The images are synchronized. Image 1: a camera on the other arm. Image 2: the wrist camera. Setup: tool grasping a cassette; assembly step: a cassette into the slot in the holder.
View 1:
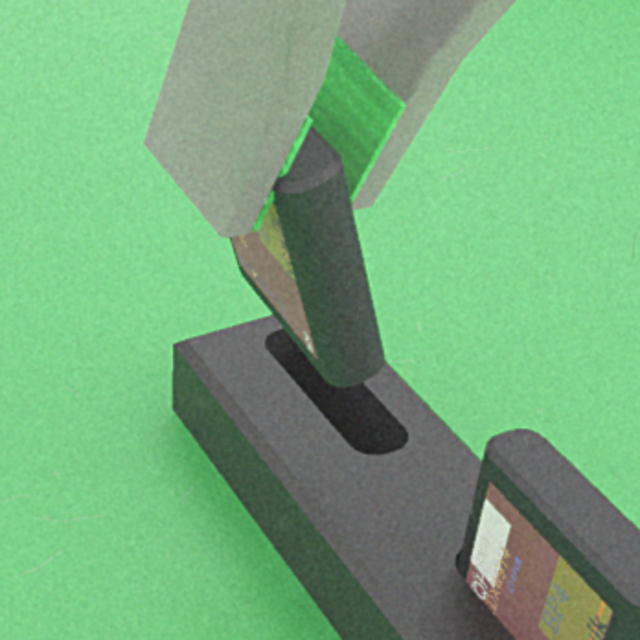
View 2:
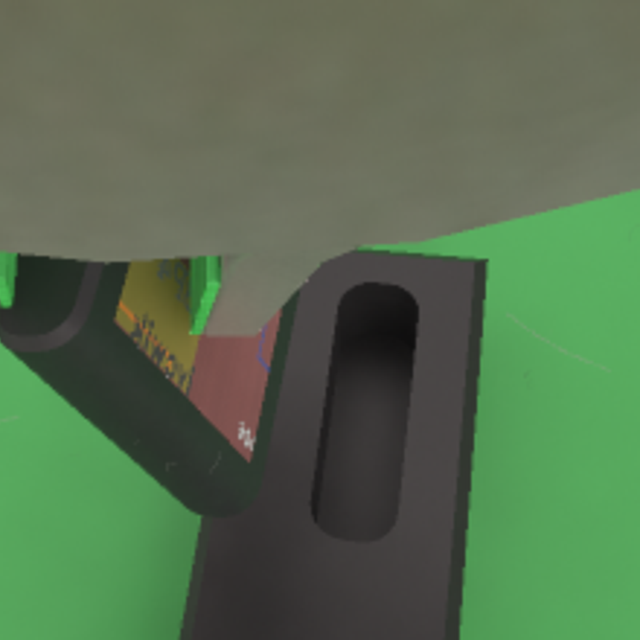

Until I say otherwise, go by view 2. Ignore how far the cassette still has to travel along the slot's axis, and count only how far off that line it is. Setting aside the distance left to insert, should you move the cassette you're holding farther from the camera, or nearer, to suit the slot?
Farther

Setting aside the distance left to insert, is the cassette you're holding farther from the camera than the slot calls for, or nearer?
Nearer

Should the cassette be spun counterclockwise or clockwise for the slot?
Counterclockwise

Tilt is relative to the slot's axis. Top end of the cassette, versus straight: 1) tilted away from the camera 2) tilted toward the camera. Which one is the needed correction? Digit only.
2

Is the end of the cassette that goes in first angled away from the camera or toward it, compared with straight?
toward

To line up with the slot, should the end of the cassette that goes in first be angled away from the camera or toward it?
away

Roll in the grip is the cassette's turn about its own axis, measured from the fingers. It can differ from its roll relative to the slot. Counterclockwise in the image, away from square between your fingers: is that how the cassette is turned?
No

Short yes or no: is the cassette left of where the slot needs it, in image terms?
Yes

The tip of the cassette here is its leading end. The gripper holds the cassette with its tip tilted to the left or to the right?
The tip is tilted to the right.

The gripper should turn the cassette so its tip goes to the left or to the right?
So the tip goes to the left.
